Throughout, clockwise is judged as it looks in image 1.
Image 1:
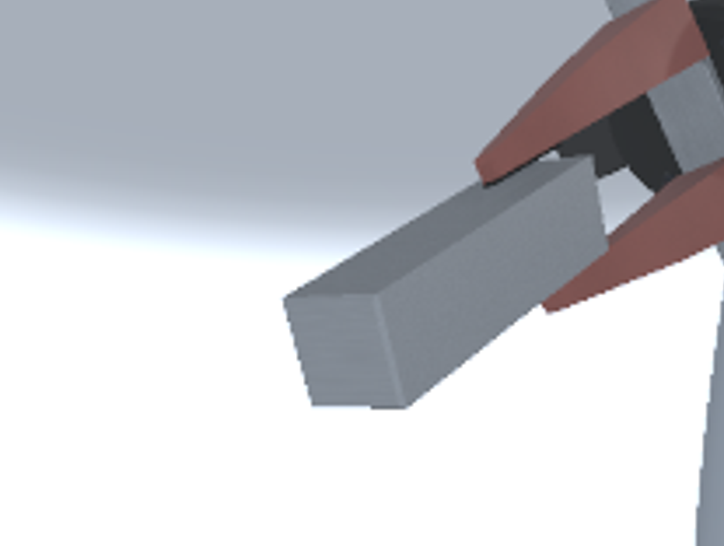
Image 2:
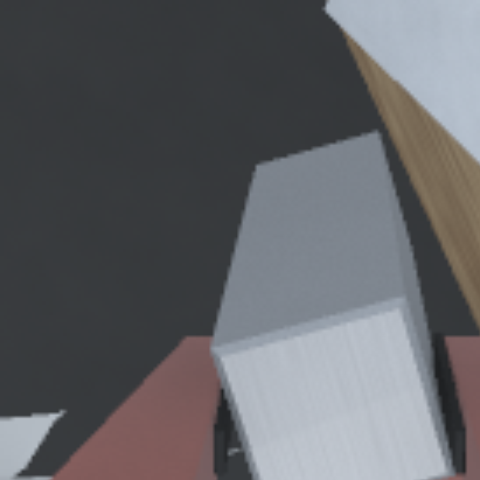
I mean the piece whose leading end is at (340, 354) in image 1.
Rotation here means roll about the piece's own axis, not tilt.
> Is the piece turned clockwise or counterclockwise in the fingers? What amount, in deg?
clockwise, 16.1 degrees

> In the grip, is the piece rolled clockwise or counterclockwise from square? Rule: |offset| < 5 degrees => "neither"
clockwise
